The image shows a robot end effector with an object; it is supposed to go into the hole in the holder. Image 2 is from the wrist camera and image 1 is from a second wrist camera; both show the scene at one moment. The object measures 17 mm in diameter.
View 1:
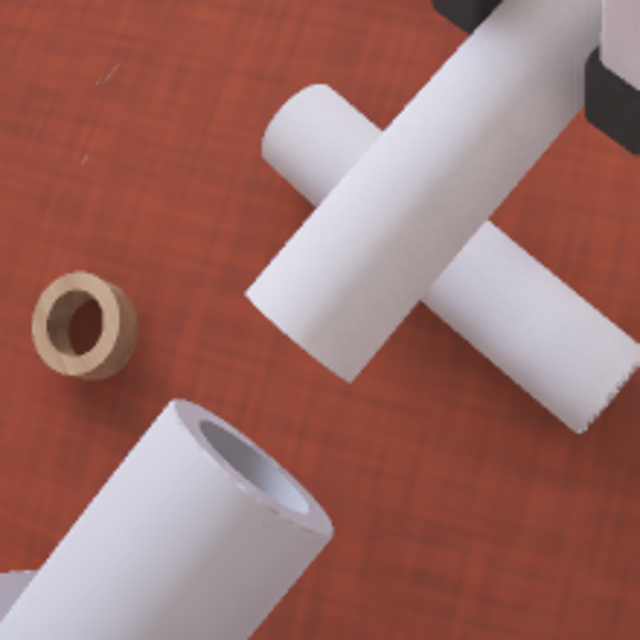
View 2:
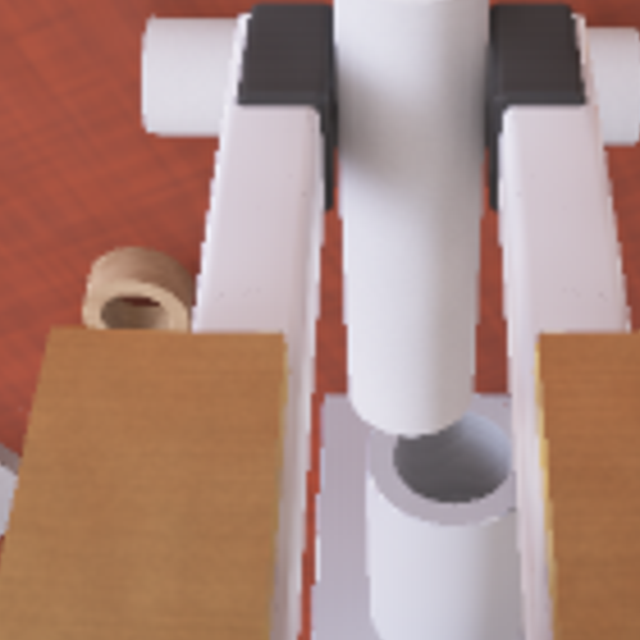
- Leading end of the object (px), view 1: [298, 337]
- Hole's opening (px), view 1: [254, 466]
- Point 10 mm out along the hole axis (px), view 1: [304, 404]
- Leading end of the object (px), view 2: [411, 387]
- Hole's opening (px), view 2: [453, 455]
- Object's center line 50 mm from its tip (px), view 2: [411, 104]
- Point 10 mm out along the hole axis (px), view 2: [454, 412]
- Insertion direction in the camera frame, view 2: [0.00, 0.81, 0.58]
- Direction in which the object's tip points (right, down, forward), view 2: [0.00, 0.81, 0.58]
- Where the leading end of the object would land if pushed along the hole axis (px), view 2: [411, 456]
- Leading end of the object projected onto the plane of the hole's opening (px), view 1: [219, 433]
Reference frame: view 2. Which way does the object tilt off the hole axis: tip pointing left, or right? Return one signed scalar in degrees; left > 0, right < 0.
0
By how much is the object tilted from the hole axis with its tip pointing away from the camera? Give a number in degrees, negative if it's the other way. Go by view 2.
0
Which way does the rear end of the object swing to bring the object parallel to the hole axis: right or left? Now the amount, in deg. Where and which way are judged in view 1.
0°
